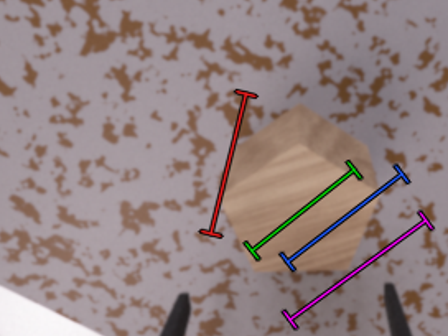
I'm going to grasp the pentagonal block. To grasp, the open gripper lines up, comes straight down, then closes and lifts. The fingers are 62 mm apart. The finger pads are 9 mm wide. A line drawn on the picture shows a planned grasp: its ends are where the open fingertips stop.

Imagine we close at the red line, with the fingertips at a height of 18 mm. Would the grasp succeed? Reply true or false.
false
